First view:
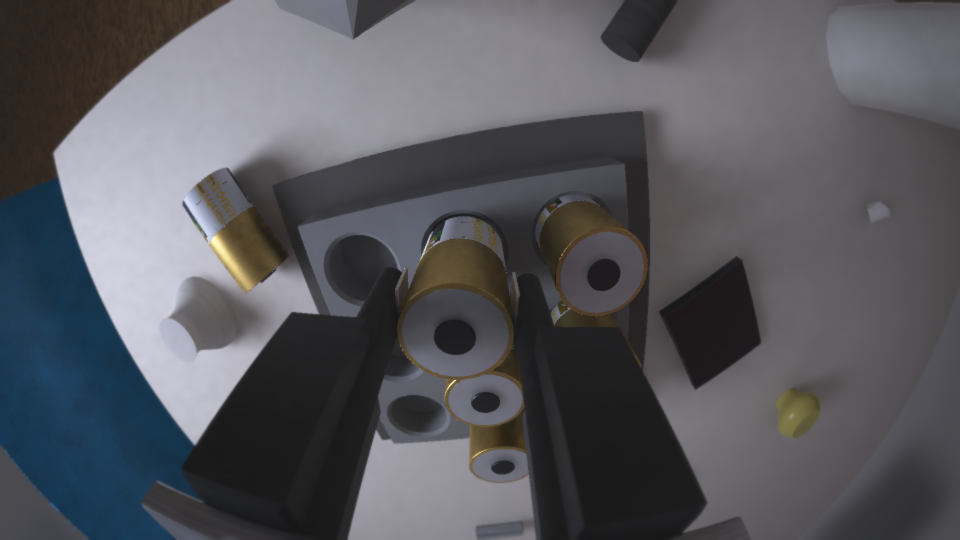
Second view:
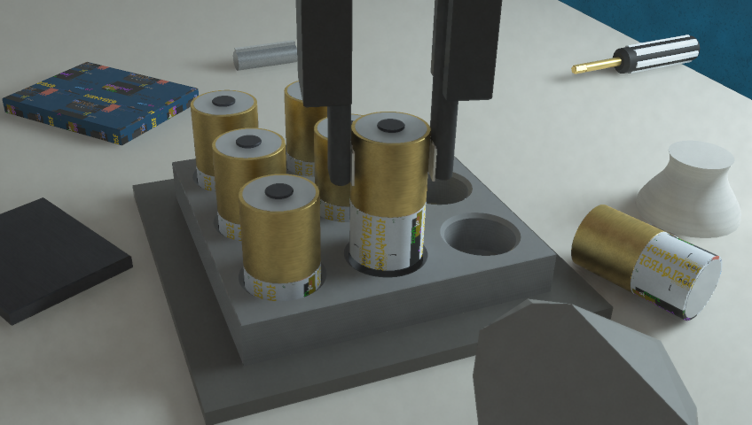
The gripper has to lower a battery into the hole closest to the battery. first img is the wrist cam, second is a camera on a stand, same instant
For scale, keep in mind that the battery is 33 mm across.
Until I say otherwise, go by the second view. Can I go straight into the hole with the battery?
Yes. It's lined up and straight, so push it straight in.
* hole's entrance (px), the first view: (464, 252)
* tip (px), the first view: (464, 253)
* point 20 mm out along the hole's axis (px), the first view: (462, 272)
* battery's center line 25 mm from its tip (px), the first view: (461, 279)
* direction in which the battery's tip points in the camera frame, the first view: [0.00, -0.42, 0.91]
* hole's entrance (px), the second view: (385, 253)
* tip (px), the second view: (386, 250)
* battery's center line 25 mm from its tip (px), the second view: (387, 202)
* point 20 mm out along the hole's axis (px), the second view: (387, 215)
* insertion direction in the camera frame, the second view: [-0.02, 0.86, 0.52]
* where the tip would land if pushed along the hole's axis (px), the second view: (385, 253)
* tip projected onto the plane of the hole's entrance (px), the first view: (464, 251)
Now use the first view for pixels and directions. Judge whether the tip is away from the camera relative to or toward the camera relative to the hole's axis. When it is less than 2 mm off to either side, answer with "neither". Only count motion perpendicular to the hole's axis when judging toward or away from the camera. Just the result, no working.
neither
